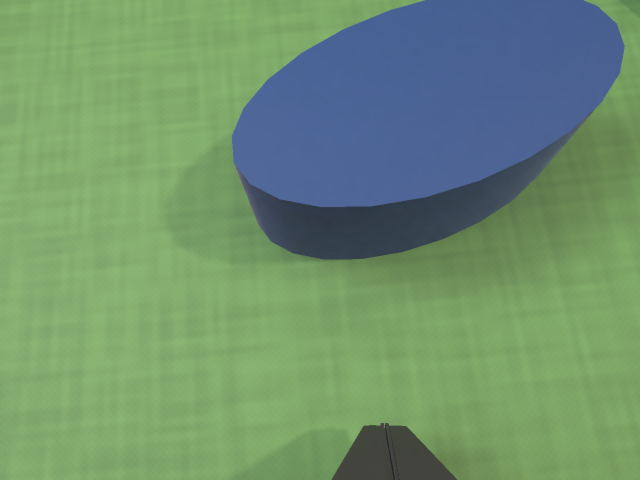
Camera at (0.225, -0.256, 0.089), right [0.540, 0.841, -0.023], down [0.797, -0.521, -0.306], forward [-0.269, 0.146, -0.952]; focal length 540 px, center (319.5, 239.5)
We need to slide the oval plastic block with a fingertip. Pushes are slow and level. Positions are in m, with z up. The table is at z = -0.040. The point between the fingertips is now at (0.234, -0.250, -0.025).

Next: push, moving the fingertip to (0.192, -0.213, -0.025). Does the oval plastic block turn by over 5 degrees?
No

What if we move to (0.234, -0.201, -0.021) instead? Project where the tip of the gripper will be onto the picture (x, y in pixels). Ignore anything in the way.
(586, 297)
